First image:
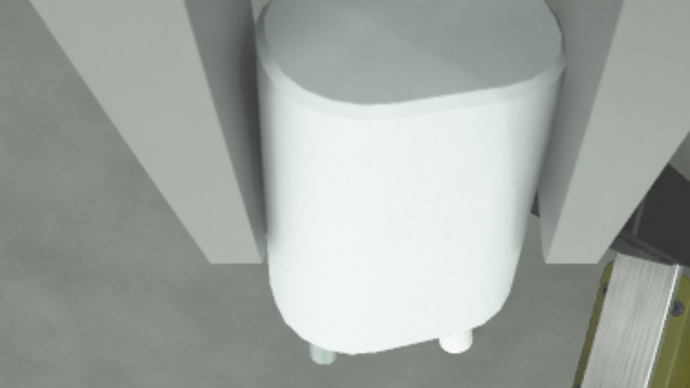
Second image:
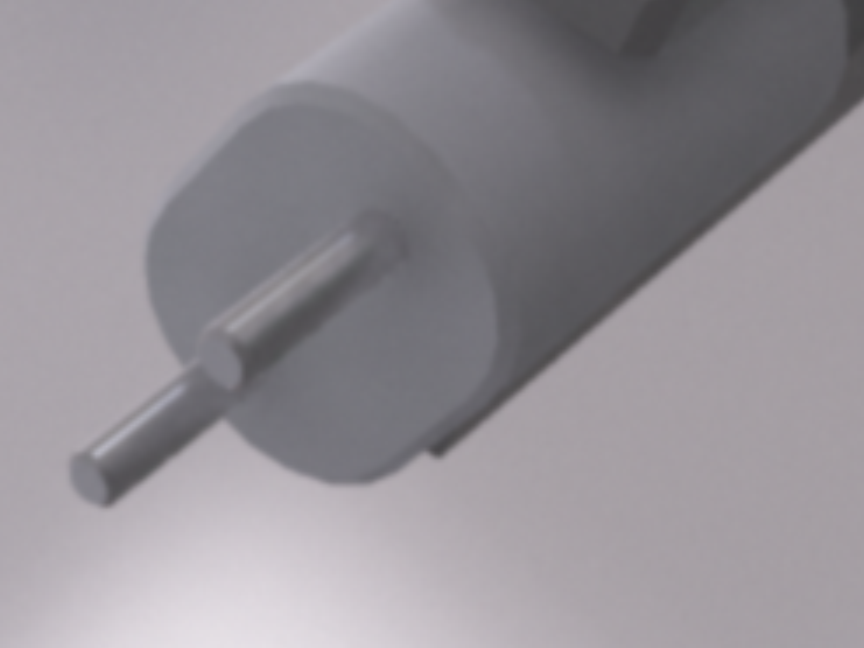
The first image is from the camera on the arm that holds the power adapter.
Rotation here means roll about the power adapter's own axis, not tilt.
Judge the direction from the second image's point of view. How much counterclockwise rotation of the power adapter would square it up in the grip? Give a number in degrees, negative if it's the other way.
18
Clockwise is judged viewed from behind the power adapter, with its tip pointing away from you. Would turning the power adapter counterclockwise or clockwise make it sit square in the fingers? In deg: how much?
Clockwise, 18°
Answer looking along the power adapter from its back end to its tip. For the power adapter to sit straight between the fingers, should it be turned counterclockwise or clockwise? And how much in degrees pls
Clockwise, 18°
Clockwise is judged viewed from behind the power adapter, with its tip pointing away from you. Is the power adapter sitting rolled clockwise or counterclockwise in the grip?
Counterclockwise
